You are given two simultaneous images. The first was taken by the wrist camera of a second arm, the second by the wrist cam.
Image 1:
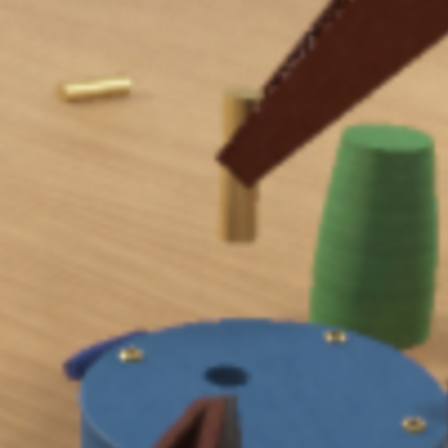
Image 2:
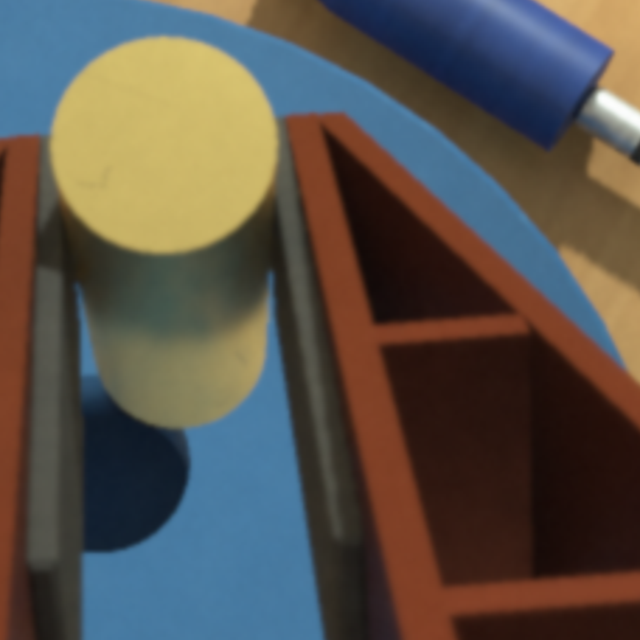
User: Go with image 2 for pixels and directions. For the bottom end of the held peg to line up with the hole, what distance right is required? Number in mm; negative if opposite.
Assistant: -6.1
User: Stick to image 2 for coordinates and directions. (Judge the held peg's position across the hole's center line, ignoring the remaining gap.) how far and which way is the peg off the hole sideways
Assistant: 6.1 mm right
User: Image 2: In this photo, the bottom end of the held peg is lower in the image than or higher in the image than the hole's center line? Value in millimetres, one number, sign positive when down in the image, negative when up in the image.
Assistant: 0.2
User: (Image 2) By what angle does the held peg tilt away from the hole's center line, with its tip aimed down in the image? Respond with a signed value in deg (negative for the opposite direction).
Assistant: 0
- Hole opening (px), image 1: [227, 376]
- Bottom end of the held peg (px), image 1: [237, 238]
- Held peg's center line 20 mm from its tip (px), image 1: [240, 157]
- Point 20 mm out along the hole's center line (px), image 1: [230, 303]
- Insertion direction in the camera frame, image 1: [-0.09, 0.86, 0.51]
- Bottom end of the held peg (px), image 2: [179, 343]
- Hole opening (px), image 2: [99, 463]
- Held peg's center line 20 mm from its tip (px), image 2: [171, 243]
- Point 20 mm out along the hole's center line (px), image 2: [83, 398]
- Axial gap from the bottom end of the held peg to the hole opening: 34.7 mm
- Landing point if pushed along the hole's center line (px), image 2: [189, 465]
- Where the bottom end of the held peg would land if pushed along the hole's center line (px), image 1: [232, 366]
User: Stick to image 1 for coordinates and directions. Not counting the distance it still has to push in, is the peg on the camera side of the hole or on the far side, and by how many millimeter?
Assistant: On the far side, 6.0 mm.
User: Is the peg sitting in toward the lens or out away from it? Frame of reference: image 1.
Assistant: out
